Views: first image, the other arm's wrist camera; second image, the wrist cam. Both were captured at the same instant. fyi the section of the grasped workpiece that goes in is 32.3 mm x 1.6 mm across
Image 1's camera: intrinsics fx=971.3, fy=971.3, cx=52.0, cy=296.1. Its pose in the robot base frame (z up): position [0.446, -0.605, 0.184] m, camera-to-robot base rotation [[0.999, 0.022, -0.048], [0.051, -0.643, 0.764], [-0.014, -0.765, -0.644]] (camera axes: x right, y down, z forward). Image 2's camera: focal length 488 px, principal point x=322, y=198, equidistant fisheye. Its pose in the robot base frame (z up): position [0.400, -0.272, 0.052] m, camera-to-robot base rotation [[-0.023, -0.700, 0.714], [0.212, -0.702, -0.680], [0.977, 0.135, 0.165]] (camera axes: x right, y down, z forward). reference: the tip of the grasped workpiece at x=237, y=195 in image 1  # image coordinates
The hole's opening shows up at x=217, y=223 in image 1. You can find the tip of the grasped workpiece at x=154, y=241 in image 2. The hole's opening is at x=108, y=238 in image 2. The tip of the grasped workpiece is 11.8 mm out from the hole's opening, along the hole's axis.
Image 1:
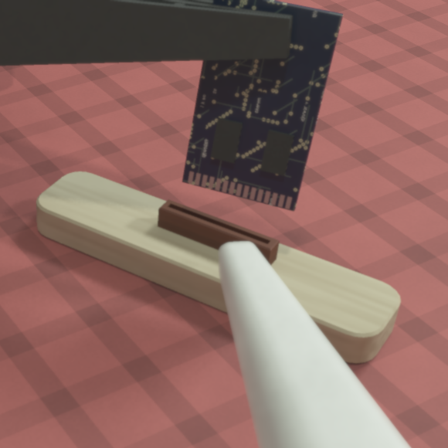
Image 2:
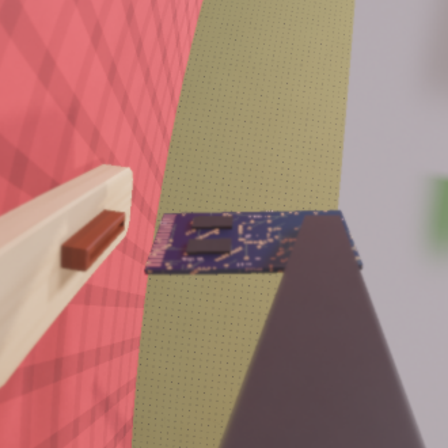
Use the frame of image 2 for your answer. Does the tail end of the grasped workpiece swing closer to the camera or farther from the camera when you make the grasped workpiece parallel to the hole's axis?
Farther

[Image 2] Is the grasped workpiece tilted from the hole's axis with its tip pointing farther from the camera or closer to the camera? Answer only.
Farther

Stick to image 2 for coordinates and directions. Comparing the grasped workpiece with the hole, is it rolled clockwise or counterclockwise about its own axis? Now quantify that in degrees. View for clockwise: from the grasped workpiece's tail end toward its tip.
Counterclockwise, 12 deg

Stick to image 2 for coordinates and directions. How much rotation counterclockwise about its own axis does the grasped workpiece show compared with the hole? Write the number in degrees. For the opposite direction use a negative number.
+12

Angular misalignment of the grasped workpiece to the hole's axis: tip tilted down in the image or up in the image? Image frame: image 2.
Down

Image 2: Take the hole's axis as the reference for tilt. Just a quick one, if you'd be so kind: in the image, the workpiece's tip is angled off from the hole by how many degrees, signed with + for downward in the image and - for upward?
+9°

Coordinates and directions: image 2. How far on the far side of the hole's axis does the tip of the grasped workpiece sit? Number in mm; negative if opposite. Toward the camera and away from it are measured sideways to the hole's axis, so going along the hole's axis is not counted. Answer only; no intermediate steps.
+5.1

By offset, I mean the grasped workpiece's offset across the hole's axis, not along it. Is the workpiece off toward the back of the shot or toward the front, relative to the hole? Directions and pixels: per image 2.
Toward the back

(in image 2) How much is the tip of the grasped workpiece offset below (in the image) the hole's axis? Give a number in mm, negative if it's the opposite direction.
-1.3
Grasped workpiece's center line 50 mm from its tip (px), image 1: x=274, y=18
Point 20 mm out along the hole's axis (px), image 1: x=224, y=164
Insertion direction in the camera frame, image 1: [0.01, 0.77, 0.64]
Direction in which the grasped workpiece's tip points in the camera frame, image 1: [-0.08, 0.83, 0.54]
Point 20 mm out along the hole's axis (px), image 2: x=181, y=249
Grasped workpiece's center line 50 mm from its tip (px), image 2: x=335, y=237
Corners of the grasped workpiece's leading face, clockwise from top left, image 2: x=163, y=213, x=163, y=217, x=144, y=275, x=143, y=269
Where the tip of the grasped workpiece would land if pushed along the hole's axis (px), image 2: x=113, y=234
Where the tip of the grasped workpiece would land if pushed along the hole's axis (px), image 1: x=233, y=229

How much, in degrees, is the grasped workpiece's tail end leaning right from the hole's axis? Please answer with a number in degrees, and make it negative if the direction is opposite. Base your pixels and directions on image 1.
+4
